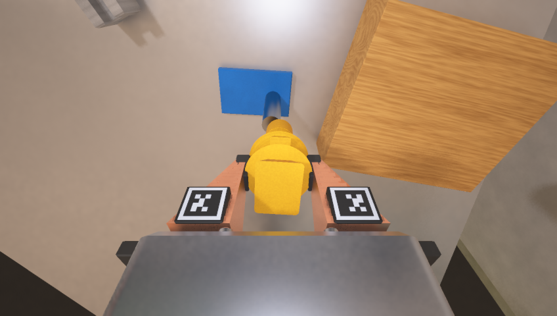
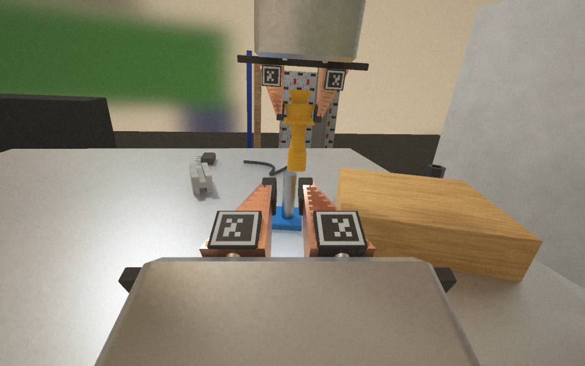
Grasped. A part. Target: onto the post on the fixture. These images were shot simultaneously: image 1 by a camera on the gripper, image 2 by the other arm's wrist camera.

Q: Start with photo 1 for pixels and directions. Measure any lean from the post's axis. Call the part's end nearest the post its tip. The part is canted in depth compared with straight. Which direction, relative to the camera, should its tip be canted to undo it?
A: Toward the camera
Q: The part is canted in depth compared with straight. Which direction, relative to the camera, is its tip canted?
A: Away from the camera
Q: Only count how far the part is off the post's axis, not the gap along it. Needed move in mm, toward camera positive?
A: 3 mm
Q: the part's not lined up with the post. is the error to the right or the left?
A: to the right
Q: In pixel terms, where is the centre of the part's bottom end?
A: (279, 131)
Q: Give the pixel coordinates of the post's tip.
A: (271, 124)
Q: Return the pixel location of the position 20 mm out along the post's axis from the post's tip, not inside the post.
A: (270, 138)
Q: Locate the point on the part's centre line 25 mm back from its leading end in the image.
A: (279, 144)
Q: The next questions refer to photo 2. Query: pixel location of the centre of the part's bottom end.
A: (296, 170)
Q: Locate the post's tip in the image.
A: (290, 173)
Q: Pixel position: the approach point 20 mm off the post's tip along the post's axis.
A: (291, 155)
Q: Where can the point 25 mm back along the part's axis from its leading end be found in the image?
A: (297, 146)
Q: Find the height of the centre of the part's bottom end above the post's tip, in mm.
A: 5 mm
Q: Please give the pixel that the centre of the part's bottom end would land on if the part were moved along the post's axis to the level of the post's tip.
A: (296, 174)
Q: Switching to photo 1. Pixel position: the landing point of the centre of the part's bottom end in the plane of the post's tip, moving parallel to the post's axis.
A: (279, 128)
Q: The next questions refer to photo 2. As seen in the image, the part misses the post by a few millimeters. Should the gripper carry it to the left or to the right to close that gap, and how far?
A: To the left, 6 mm
